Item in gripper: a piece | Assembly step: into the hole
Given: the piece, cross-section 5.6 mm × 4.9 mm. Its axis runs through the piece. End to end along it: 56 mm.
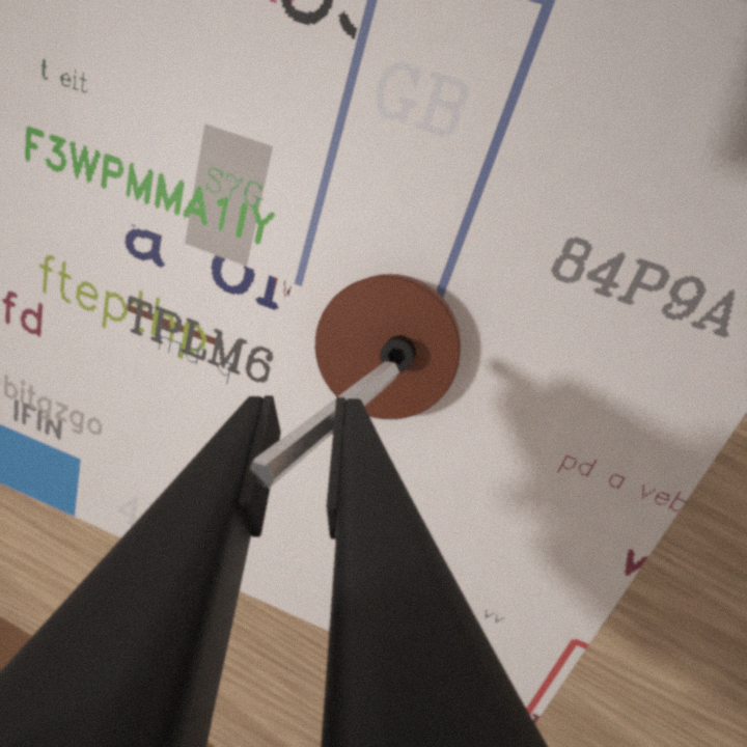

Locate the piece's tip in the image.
(390,370)
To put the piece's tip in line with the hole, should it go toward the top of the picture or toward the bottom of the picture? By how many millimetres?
Down, 2.8 mm
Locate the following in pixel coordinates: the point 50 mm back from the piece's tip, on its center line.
(280,458)
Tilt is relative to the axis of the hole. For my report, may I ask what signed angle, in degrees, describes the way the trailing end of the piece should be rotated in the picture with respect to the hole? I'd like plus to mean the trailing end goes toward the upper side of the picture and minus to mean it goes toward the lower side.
+4°
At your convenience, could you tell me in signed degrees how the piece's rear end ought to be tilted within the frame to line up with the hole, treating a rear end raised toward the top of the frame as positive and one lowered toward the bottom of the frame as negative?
+4°
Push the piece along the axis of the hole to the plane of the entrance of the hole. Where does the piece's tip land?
(403,348)
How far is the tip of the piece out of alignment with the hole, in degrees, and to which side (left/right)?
13 degrees, right
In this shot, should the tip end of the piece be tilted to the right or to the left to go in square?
It should be tilted to the left.
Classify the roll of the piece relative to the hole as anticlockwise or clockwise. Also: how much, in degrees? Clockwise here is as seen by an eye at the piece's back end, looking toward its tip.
Anticlockwise, 6°
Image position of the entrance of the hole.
(396,356)
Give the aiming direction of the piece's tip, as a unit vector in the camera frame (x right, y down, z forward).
[0.42, -0.32, 0.85]
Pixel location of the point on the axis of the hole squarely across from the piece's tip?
(381,379)
